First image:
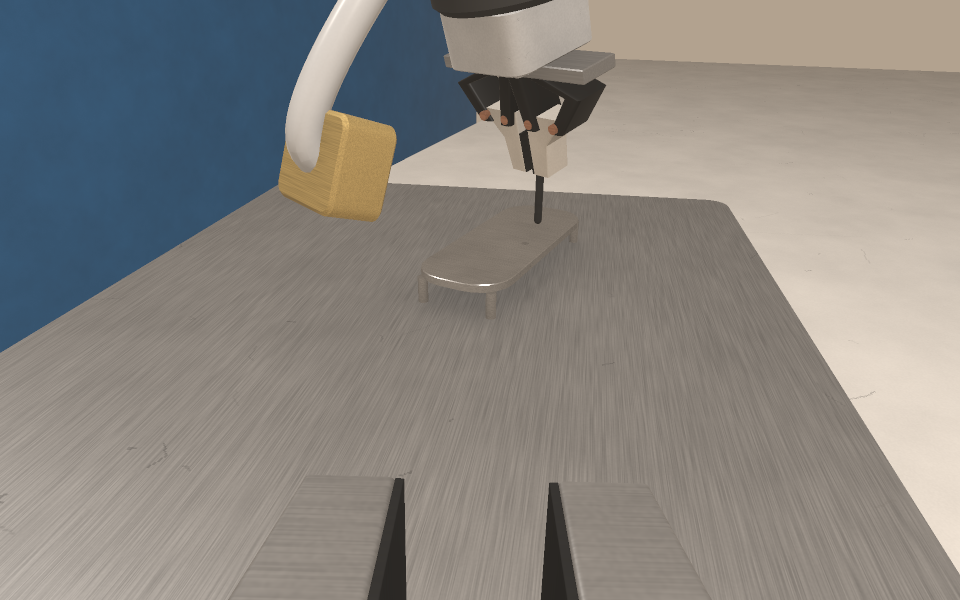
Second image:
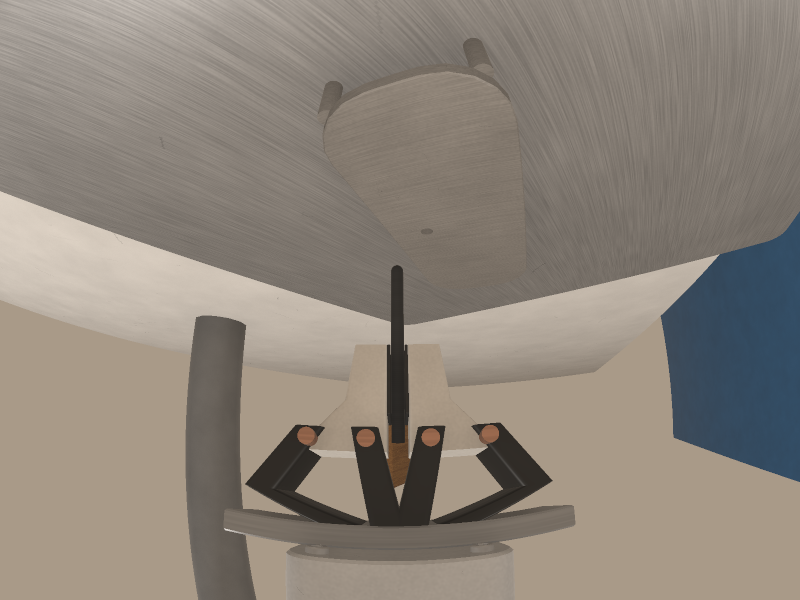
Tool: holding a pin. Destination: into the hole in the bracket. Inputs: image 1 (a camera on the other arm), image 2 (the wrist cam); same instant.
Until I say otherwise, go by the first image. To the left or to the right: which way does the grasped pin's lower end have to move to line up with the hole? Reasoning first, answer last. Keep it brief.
Leading end at (537, 223), hole at (524, 243)
Gap along the axis ≈ 14.5 mm
Pushed straight in, it lands at (536, 249)
Its miss has a component of 11.9 px to the right
Scale that way ≈ 1.87 px/mm
Offset = 11.9 / 1.87 = 6.4 mm
Answer: left
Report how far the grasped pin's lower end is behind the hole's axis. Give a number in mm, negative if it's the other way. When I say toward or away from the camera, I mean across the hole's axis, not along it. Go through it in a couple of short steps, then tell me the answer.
The first image: leading end at (537, 223), hole at (524, 243)
The second image: leading end at (397, 265), hole at (426, 231)
Let g be the gap along the axis, d the offset away from the first image's camera, and s the offset to the right in the first image
s ≈ 6.4 mm
In the first image it looks 10.3 mm out along the axis: 0.93 g + 0.36 d = 10.3
In the second image it looks -10.5 mm across the axis (right is positive): 0.61 d - 0.79 s = -10.5
Solving: g = 14.5 mm, d = -8.9 mm
Answer: -8.9
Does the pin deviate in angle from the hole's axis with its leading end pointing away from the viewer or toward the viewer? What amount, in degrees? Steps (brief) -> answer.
If it were straight, the pin would be seen about 71° from end-on
It's seen about 71° from end-on
Its tail end leans 71 - 71 = 0°
Answer: 0 degrees
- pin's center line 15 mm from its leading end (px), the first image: (539, 195)
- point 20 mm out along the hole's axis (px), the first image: (526, 207)
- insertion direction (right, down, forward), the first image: [-0.01, 0.90, 0.44]
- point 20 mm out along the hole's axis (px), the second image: (429, 283)
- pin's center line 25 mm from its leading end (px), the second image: (397, 339)
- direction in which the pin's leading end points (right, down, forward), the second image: [-0.01, -0.95, 0.32]
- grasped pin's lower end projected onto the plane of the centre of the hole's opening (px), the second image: (396, 228)
